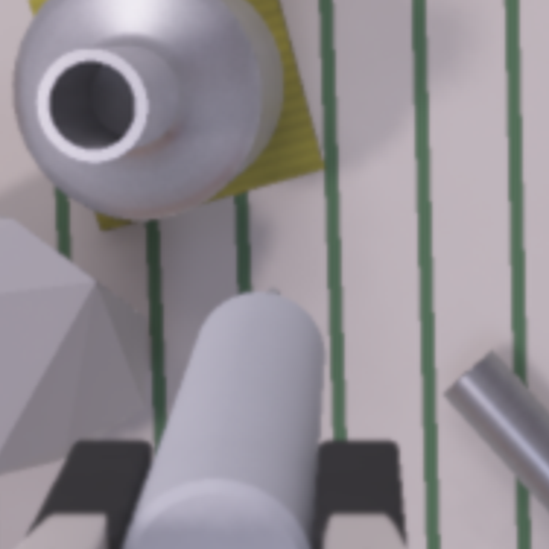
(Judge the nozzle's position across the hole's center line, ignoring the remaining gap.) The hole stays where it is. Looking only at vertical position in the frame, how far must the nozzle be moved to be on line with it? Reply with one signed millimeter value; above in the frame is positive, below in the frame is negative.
+27.4 mm
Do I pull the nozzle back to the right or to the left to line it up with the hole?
left
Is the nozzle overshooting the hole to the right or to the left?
right
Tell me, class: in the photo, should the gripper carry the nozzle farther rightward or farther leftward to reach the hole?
It should carry it farther leftward.
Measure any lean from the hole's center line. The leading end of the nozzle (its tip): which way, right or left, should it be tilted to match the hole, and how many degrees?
Right, 2°
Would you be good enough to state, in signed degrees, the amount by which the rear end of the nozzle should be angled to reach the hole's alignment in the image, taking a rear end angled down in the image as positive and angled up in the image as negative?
-4°
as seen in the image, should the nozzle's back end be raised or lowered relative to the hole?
it should be raised.
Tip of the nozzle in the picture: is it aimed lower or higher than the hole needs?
higher
